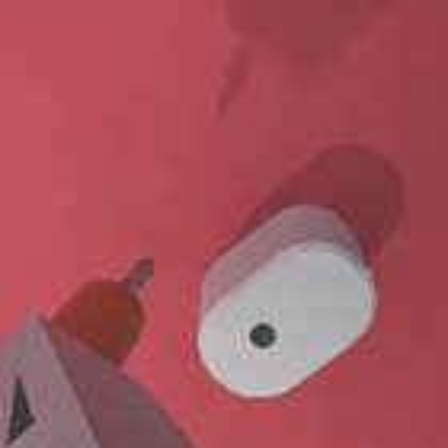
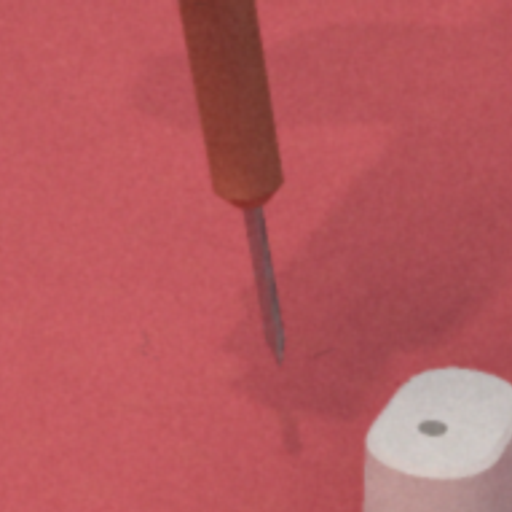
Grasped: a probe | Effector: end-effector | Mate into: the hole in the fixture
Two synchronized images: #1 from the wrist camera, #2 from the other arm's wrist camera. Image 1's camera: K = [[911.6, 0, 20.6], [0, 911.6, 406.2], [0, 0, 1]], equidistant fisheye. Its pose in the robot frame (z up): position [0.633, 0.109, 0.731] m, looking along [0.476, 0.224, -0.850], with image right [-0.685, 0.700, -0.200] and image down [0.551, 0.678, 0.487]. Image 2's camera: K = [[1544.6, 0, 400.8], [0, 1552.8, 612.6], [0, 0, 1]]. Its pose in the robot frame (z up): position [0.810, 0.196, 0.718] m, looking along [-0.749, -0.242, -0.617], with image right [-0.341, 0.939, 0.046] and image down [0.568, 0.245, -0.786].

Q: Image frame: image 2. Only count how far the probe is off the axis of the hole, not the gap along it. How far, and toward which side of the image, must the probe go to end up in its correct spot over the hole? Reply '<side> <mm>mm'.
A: right 18.0mm
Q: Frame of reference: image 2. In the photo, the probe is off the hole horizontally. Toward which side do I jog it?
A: The right side
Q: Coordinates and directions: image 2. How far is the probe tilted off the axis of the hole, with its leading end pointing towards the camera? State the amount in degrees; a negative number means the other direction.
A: +1
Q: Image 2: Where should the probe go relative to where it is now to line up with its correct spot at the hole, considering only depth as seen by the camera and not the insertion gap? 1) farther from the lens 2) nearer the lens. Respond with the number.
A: 2
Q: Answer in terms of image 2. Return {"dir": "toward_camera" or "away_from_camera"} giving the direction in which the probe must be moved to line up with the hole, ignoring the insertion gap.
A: {"dir": "toward_camera"}
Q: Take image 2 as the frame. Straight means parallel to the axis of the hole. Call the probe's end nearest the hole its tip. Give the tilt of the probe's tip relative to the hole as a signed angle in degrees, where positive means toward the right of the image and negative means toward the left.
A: +9°
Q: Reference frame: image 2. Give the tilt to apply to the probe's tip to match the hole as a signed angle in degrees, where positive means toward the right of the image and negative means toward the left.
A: -9°
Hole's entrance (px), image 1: [263, 336]
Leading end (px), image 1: [151, 259]
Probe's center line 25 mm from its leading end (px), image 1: [98, 327]
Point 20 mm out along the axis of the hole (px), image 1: [269, 412]
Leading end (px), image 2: [280, 365]
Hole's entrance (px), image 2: [432, 428]
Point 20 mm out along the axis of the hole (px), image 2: [443, 269]
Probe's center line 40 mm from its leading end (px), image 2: [218, 12]
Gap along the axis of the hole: 5.2 mm
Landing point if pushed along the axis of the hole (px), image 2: [280, 404]
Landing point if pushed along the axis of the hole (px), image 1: [154, 245]
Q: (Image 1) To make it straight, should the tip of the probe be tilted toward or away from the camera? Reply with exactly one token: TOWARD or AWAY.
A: TOWARD
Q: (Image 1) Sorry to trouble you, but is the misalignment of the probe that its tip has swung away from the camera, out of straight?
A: Yes
